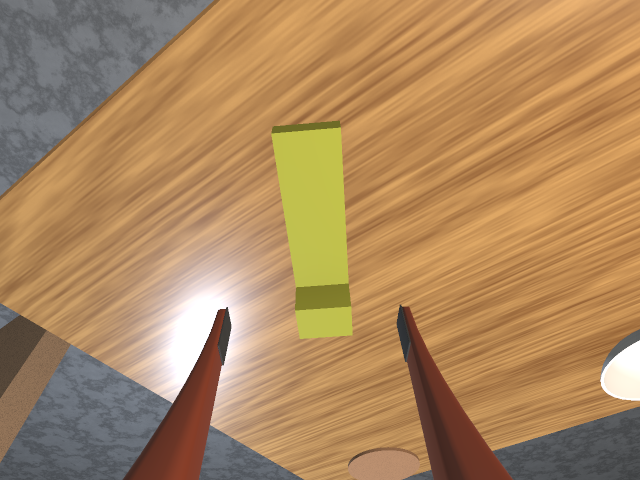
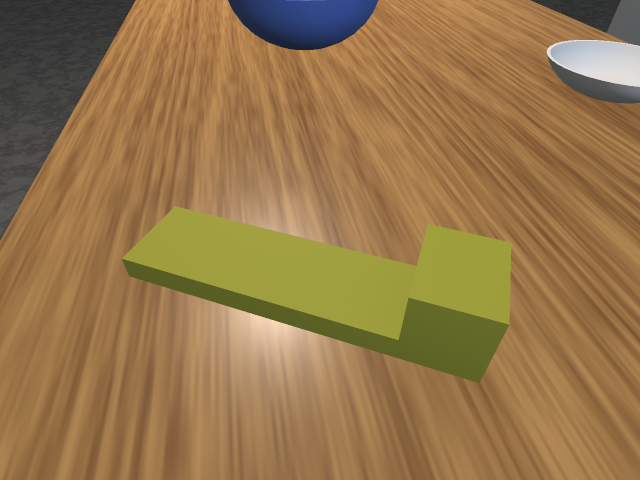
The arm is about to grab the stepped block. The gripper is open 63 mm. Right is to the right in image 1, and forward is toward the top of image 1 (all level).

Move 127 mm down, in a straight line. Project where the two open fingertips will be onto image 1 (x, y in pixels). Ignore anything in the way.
(262, 164) and (362, 163)

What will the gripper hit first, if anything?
Nothing
